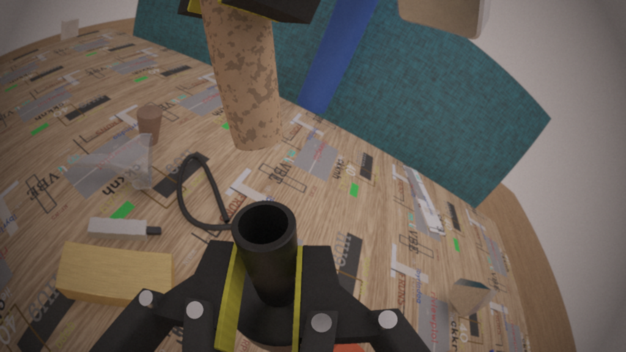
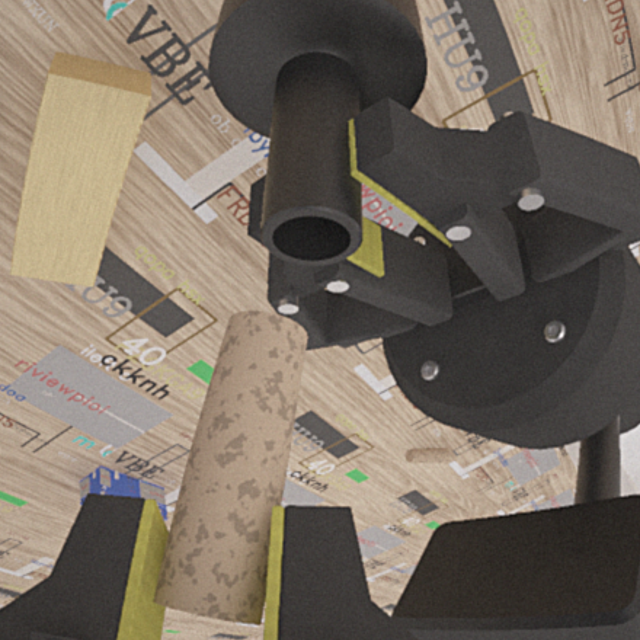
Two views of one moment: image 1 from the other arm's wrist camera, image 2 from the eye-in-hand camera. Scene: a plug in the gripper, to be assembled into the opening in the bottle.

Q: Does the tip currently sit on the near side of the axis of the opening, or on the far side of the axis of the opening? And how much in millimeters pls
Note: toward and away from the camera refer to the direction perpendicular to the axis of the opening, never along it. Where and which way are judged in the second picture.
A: Near side, 5.5 mm
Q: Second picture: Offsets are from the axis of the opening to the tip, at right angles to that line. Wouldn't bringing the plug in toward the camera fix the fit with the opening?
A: No
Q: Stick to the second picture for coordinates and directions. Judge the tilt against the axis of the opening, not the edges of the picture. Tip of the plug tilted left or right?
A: Right
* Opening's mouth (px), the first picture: (262, 223)
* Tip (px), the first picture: (258, 138)
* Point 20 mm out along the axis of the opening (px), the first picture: (250, 158)
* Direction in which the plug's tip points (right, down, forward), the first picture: [0.09, 0.82, 0.56]
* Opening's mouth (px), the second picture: (311, 239)
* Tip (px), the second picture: (267, 330)
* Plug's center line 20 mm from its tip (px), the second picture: (236, 469)
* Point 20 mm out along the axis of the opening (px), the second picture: (307, 351)
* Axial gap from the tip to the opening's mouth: 19.6 mm
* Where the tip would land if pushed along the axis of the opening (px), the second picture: (275, 217)
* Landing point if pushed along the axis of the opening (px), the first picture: (267, 200)
